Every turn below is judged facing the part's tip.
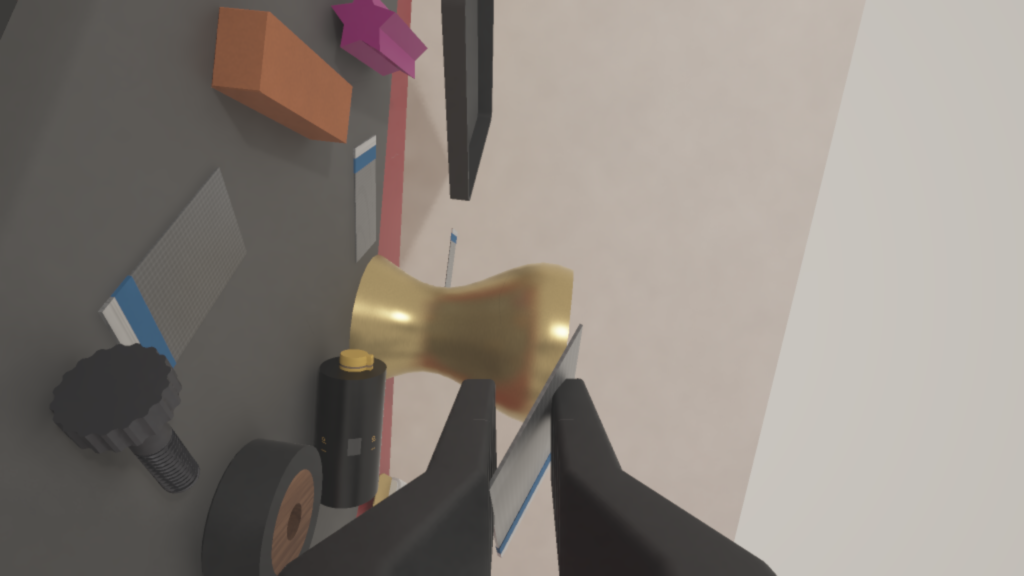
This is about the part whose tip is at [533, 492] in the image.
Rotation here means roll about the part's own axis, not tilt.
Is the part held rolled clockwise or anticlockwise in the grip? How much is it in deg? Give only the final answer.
Anticlockwise, 29.3°
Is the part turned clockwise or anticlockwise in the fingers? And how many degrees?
Anticlockwise, 29.3°
